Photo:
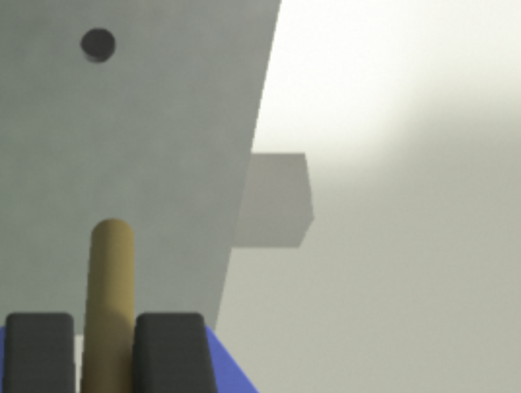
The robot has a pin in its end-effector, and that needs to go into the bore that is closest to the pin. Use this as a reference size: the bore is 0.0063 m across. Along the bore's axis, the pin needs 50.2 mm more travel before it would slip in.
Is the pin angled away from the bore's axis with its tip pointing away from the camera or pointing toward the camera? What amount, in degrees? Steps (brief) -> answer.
If it were straight, the pin would be seen about 36° from end-on
It's seen about 32° from end-on
Its rear end leans 36 - 32 = 4° toward the camera, so its tip points away from the camera
=> Away, 4°

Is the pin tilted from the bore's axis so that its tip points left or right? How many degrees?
Right, 4°

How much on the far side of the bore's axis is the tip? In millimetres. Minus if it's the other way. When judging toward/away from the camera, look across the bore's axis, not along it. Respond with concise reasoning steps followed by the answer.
Tip at (112, 235), bore at (97, 45)
Gap along the axis ≈ 50.2 mm
Pushed straight in, it lands at (97, 64)
Its miss has a component of 18.5 px away from the camera
Scale that way ≈ 5.56 px/mm
Offset = 18.5 / 5.56 = 3.3 mm
=> 3.3

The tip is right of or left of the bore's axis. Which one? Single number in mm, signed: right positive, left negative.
-0.4

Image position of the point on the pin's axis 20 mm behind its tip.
(109, 326)

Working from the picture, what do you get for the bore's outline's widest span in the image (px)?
37 px

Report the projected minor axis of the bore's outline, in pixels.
35 px

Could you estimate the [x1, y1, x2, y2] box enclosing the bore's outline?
[80, 28, 115, 63]

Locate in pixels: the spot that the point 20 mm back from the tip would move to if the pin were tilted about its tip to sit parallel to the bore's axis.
(121, 335)
